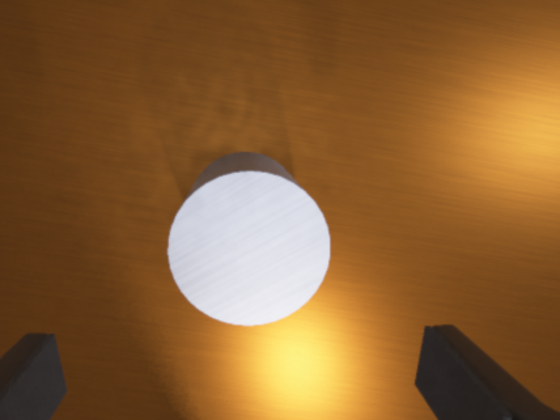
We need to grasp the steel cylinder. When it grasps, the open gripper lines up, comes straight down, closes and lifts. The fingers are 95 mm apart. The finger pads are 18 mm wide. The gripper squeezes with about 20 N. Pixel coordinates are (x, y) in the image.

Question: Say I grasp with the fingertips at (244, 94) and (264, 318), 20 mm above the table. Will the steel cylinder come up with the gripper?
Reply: Yes
